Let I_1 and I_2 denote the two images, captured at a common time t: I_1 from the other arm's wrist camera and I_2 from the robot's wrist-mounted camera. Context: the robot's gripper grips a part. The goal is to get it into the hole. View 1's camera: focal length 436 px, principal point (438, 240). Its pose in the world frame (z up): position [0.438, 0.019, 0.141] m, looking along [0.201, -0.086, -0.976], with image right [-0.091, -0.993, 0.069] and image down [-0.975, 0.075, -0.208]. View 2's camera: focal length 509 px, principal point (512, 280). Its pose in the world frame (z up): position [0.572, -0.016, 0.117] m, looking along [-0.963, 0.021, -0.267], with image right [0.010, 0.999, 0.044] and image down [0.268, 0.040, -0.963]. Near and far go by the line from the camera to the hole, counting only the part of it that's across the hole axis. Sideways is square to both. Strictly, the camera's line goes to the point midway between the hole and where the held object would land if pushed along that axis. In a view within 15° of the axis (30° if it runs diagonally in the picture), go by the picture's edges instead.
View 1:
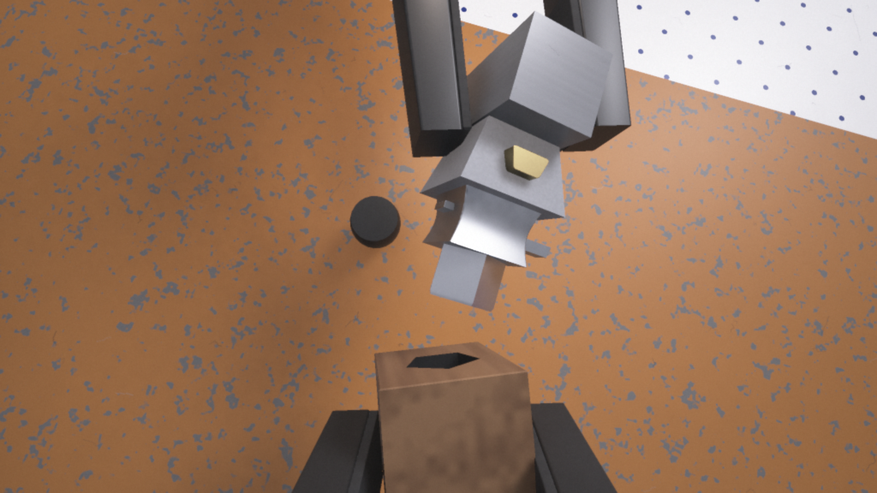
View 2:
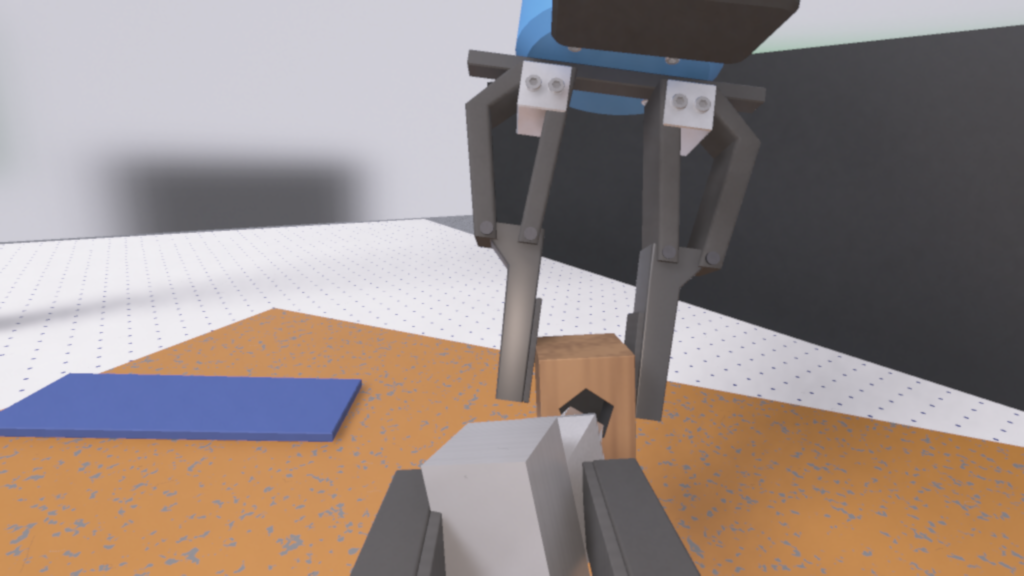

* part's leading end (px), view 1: (457, 301)
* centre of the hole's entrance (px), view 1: (441, 360)
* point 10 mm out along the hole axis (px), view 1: (438, 317)
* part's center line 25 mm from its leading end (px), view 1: (485, 202)
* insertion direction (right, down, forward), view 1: [0.08, 0.99, -0.06]
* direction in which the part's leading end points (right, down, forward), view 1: [-0.28, 0.95, -0.11]
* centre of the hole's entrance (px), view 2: (586, 416)
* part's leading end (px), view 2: (577, 435)
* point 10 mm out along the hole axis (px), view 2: (592, 429)
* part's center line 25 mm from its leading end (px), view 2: (552, 478)
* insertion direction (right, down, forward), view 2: [-0.02, -0.13, 0.99]
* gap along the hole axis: 13.2 mm
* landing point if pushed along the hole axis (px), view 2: (571, 416)
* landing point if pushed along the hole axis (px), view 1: (462, 358)
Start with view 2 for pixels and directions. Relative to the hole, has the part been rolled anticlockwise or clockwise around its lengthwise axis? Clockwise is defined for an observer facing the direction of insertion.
anticlockwise
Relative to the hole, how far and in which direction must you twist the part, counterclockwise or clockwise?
Twist it 10° clockwise.
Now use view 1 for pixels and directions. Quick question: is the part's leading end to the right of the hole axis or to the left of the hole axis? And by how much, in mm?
4.8 mm right
